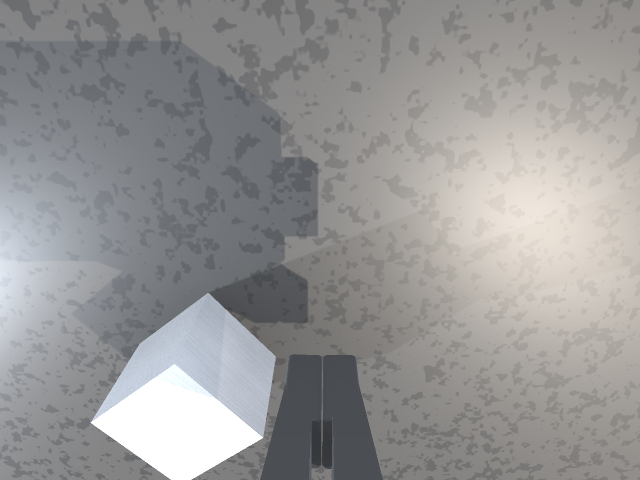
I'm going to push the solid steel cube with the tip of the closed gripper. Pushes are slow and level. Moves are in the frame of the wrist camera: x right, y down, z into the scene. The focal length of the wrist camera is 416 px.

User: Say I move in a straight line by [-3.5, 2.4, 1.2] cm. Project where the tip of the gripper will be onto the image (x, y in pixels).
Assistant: [213, 440]

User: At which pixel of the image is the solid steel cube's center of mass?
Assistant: [194, 385]

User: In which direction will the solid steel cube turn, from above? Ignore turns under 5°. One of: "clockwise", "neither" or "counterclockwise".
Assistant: clockwise

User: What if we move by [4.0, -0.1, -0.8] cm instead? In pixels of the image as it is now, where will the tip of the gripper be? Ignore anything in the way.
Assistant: [468, 385]

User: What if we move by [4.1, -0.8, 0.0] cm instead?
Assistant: [462, 349]

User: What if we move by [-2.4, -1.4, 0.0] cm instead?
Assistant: [242, 329]

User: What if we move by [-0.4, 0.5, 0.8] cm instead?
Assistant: [308, 383]

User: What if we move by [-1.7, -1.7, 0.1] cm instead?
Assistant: [265, 318]
